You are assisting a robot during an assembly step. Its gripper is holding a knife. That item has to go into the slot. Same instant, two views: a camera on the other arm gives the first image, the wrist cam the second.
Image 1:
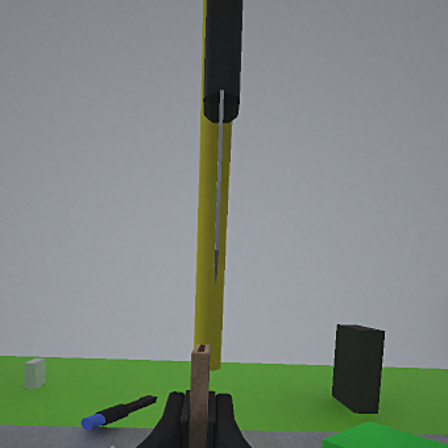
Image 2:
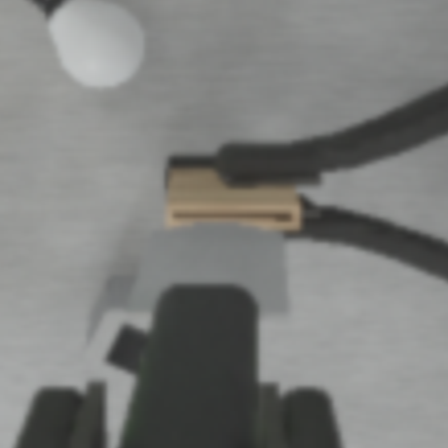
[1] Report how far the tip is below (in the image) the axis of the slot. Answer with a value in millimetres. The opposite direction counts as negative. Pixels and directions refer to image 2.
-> -4
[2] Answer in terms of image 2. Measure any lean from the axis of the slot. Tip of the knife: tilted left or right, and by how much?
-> Right by 2°
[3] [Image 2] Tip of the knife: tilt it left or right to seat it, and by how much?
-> Left by 2°
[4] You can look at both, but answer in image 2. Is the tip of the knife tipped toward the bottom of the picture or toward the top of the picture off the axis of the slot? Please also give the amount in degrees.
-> 0°
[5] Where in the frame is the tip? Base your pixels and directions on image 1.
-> (215, 282)
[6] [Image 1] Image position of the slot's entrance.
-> (201, 348)
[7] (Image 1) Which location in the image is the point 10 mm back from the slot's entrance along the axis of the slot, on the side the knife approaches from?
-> (202, 316)
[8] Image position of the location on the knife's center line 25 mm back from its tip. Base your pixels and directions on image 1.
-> (218, 205)
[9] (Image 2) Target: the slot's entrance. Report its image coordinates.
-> (233, 216)
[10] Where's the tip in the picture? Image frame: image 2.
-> (219, 224)
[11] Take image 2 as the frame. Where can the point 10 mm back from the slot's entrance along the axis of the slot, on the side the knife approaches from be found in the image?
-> (233, 228)
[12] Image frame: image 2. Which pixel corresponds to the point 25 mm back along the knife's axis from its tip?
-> (215, 260)
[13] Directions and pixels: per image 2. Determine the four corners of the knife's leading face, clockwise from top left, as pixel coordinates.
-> (195, 222), (243, 223), (243, 225), (195, 224)
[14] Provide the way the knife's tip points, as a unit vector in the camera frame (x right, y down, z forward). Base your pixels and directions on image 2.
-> [0.03, -0.21, 0.98]
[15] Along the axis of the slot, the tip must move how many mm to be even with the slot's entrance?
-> 21 mm
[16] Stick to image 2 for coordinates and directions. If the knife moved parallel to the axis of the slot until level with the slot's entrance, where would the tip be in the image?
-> (219, 198)
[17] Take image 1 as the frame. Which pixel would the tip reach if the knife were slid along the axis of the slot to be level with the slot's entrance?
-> (213, 347)
